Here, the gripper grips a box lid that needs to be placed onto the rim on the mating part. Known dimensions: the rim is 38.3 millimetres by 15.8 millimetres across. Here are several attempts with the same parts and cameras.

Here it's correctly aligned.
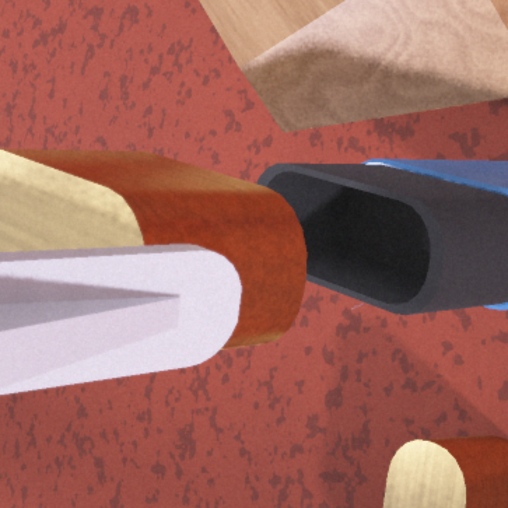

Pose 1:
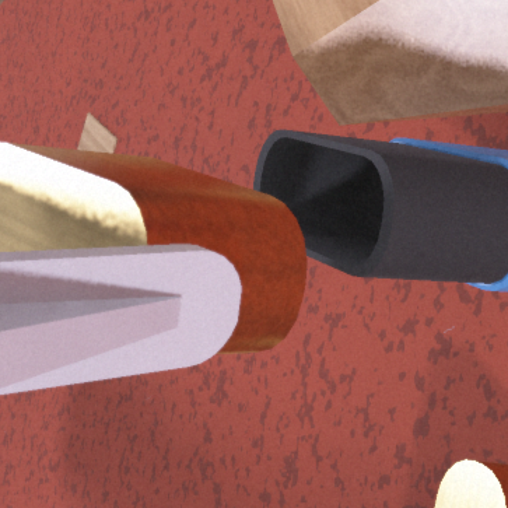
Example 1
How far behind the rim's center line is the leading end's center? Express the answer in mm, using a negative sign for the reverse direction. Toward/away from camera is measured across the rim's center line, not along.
-1
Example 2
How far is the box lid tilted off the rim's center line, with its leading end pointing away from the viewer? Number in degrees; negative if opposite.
15
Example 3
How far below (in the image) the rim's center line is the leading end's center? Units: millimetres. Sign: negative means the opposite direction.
8
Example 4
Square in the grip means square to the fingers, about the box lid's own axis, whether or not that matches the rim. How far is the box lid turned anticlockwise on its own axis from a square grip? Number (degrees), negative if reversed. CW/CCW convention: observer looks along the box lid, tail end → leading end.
-1
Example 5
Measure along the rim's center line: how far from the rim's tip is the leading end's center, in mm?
17 mm

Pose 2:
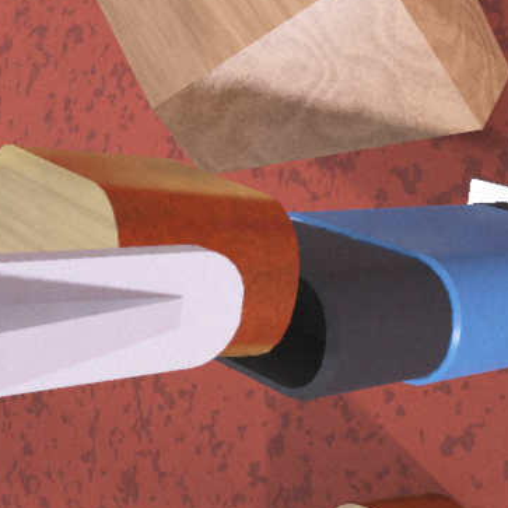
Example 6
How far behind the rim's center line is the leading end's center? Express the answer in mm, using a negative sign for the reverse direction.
-2
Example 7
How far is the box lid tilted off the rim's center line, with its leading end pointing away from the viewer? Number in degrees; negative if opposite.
-7
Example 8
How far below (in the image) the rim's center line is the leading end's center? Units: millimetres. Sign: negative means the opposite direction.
-7
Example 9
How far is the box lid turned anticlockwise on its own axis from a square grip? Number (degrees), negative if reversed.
0
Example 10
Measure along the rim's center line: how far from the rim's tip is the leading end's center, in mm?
5 mm
